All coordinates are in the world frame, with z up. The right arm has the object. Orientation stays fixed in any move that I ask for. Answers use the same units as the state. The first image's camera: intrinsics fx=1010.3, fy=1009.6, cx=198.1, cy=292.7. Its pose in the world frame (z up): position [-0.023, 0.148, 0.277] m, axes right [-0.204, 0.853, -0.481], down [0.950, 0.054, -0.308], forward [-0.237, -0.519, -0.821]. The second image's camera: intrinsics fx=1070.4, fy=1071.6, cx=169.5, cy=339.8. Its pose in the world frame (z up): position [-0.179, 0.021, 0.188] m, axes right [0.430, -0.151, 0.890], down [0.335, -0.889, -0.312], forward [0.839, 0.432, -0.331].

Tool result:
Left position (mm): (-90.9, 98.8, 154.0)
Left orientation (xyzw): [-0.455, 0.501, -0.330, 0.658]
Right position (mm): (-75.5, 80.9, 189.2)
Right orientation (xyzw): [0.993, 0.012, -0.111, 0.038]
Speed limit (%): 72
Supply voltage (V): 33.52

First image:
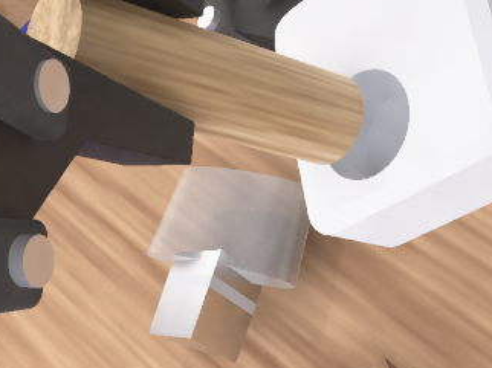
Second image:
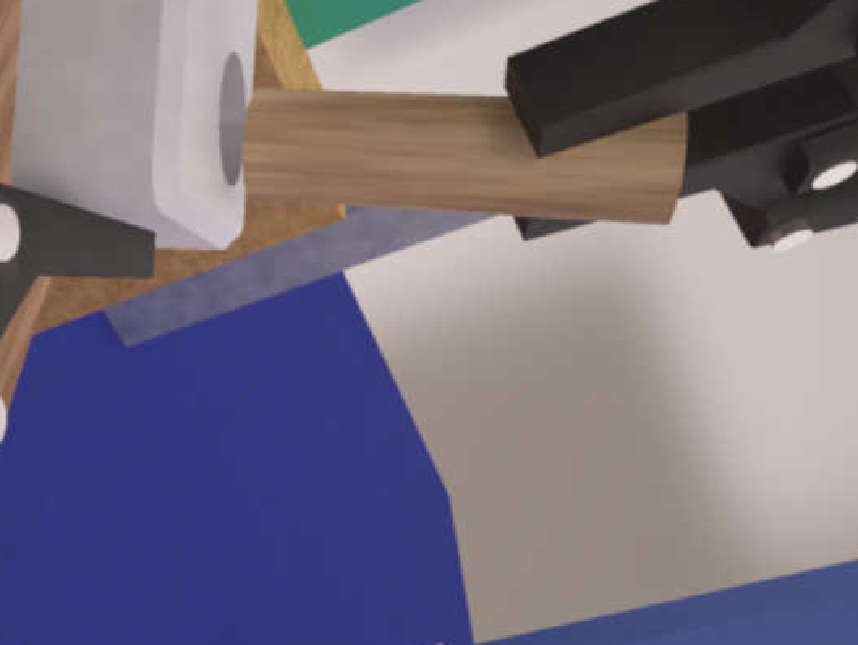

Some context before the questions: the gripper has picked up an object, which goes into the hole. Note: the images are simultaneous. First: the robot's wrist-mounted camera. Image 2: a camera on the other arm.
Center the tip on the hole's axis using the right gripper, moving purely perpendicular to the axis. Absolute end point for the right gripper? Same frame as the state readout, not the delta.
(-74.9, 84.3, 190.2)
